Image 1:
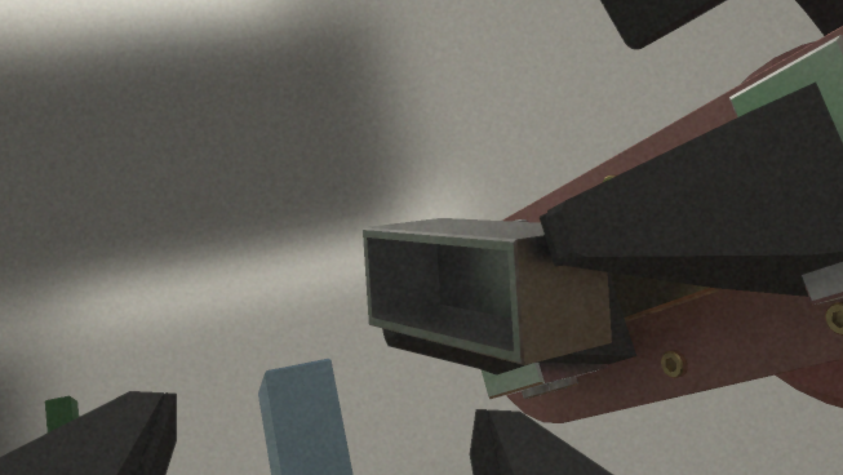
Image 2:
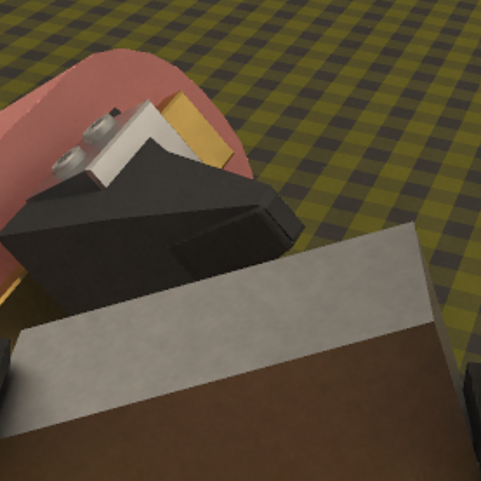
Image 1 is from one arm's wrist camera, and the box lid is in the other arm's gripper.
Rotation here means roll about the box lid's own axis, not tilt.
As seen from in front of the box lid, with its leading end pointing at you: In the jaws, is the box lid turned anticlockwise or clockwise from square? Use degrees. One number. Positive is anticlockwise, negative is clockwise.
-21
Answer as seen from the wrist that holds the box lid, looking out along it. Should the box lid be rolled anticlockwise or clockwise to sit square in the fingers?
Clockwise
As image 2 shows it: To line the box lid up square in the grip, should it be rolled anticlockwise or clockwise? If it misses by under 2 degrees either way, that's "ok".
Clockwise
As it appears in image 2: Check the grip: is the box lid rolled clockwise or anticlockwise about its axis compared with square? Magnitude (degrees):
21 degrees anticlockwise
